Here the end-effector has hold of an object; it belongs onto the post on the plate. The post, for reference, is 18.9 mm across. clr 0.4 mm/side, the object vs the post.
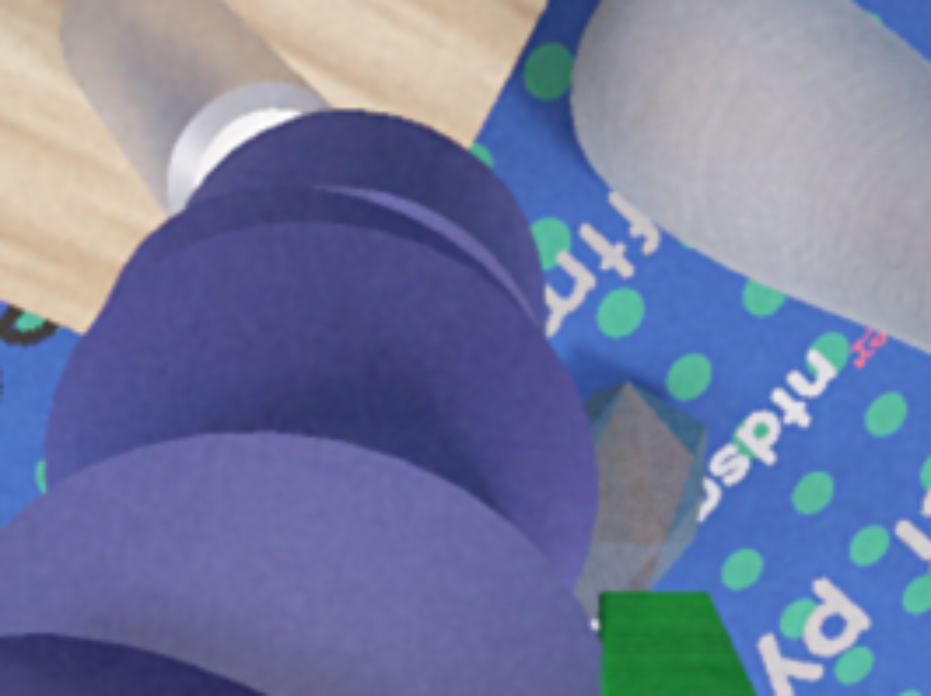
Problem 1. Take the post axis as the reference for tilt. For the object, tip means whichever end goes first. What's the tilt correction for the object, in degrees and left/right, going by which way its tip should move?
21° left

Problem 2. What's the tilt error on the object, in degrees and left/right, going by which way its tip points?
21° right

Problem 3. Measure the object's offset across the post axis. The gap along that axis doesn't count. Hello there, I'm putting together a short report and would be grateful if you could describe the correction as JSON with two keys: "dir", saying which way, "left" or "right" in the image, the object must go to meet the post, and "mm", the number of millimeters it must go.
{"dir": "right", "mm": 1.8}

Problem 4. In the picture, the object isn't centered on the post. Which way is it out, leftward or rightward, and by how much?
Leftward, 1.8 mm

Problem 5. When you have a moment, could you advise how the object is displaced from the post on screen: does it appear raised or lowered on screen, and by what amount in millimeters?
Raised, 1.7 mm

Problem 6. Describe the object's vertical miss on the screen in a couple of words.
Too far up

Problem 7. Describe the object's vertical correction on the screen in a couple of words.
Move it down
